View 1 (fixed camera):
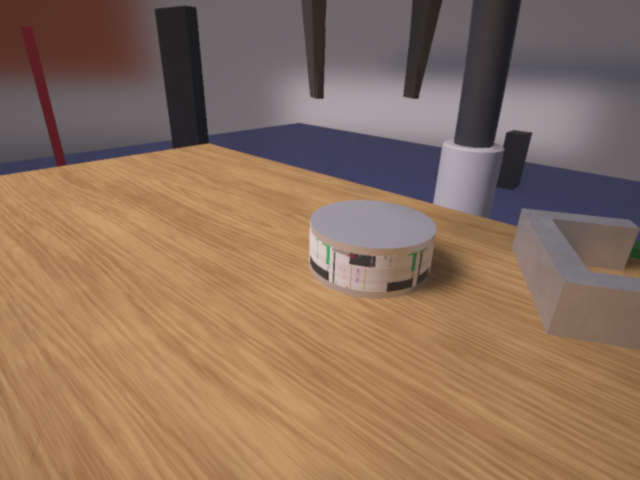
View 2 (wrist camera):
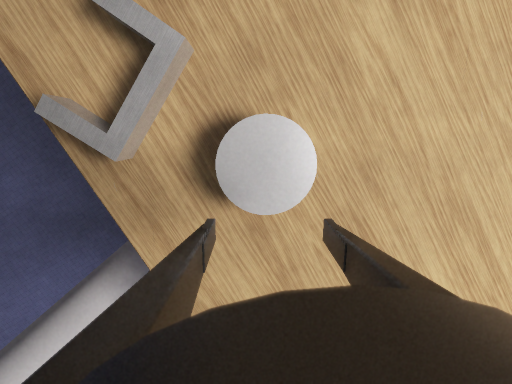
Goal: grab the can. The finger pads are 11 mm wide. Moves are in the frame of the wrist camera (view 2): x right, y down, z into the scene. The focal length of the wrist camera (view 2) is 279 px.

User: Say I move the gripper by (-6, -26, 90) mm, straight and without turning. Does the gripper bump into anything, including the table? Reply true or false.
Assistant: true

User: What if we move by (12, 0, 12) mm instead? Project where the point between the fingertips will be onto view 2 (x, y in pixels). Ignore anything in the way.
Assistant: (286, 226)

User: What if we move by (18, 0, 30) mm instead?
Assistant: (292, 223)

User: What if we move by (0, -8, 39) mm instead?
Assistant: (266, 211)

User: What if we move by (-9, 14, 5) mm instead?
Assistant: (253, 251)

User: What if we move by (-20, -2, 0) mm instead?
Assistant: (236, 225)

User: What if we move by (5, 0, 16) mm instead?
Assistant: (276, 226)

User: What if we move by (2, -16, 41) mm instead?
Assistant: (269, 200)

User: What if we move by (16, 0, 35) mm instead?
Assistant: (289, 223)
